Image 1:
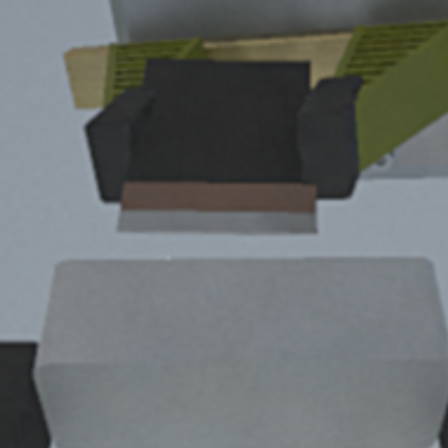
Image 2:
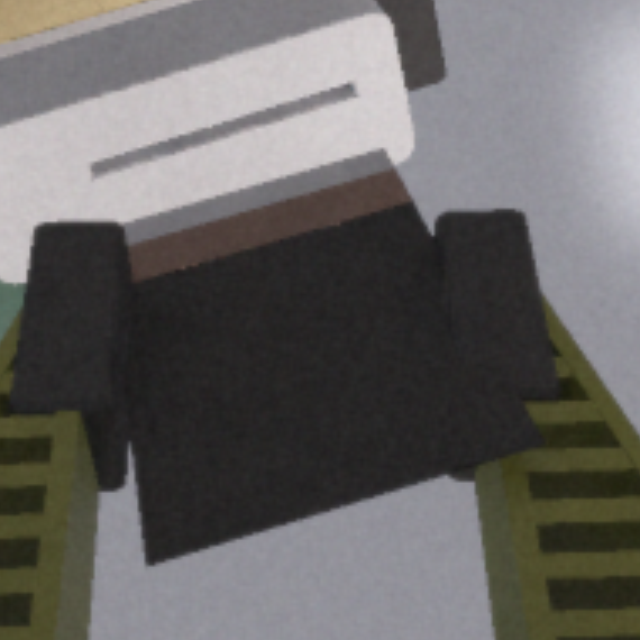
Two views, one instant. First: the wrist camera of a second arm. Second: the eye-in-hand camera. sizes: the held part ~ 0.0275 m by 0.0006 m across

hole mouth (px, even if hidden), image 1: [214, 301]
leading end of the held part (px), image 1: [216, 233]
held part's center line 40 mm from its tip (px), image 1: [228, 65]
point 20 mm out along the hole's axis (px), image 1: [215, 196]
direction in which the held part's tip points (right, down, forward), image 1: [-0.03, 0.75, -0.66]
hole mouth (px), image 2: [223, 129]
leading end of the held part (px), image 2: [245, 190]
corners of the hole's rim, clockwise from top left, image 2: [88, 165], [352, 83], [355, 95], [92, 177]
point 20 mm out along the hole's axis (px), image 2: [264, 230]
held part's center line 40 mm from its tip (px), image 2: [342, 487]
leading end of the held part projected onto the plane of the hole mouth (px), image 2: [221, 131]
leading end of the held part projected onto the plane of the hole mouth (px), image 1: [215, 301]

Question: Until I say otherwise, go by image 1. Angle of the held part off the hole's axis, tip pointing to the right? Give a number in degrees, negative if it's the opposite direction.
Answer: -2.1

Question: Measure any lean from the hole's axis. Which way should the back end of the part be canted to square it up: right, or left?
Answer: It should be canted left.

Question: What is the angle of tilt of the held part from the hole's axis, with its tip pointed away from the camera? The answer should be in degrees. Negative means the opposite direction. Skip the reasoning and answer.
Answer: 0.2

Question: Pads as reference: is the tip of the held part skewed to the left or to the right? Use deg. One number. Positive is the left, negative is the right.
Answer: -9.8

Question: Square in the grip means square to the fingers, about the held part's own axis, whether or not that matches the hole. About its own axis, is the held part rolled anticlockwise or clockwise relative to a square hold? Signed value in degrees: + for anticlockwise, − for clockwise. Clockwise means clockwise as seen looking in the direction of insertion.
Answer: 11.2
